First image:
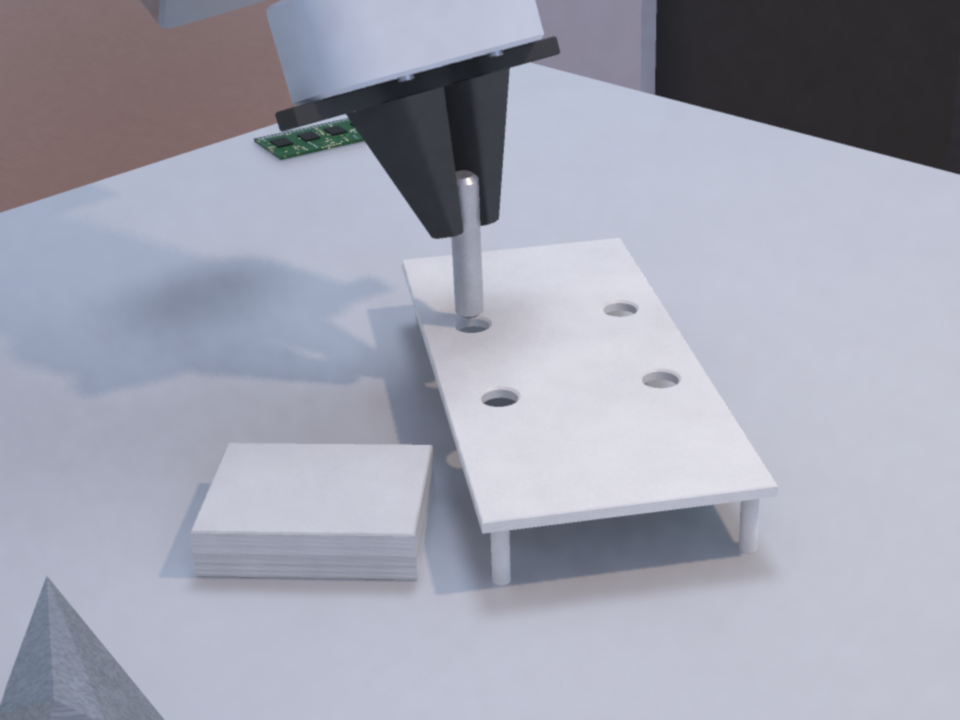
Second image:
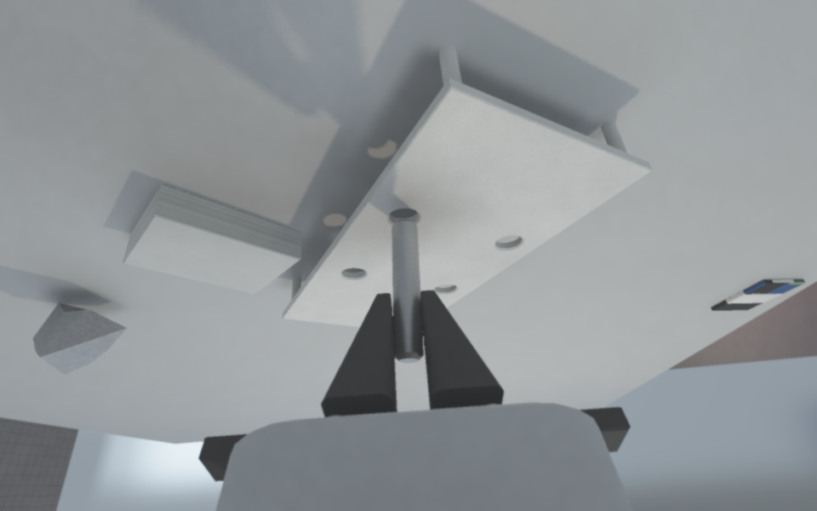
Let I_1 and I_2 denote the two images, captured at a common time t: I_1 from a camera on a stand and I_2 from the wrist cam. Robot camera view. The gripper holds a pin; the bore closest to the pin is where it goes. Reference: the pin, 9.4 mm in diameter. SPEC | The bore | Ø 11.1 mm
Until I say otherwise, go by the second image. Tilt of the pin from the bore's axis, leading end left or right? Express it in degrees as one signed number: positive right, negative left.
2

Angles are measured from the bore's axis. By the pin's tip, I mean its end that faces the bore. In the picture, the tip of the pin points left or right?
right

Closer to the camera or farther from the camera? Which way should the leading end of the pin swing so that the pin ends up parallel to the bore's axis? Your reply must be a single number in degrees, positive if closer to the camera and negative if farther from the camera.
-2

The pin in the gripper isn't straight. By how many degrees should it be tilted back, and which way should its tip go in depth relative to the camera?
2°, tip away from the camera

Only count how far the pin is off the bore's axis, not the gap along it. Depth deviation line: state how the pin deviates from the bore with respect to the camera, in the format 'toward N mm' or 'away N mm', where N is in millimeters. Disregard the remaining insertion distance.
toward 1.3 mm

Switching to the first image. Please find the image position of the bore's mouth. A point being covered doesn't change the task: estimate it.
(472, 324)

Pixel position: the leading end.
(469, 313)

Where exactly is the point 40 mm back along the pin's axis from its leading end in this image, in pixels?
(464, 201)

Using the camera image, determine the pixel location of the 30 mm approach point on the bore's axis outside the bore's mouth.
(469, 239)

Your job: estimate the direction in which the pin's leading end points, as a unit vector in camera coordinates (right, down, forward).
[0.04, 0.86, 0.51]

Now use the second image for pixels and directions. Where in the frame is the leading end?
(404, 223)

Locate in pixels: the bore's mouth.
(404, 218)

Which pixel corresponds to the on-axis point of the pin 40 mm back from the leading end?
(408, 332)

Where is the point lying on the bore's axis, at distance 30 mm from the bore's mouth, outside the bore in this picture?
(409, 293)

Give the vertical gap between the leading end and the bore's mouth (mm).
3.3 mm

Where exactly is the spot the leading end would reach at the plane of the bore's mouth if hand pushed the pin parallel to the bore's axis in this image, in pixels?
(403, 216)

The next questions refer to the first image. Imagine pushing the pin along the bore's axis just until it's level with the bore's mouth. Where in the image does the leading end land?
(470, 322)
